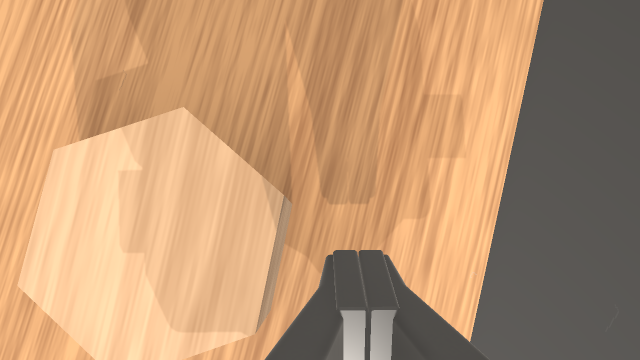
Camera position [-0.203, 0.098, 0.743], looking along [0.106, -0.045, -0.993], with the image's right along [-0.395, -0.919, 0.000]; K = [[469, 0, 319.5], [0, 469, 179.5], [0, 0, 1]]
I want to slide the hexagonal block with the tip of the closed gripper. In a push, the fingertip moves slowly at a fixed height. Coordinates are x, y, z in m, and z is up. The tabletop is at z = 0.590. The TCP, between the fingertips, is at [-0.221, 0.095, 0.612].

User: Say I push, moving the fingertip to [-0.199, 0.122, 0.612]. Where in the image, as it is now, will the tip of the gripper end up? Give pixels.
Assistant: [237, 257]

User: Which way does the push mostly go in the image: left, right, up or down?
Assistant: left

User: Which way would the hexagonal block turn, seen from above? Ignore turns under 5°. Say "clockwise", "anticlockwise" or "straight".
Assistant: straight

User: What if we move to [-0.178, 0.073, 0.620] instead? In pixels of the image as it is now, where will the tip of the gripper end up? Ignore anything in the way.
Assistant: [372, 113]
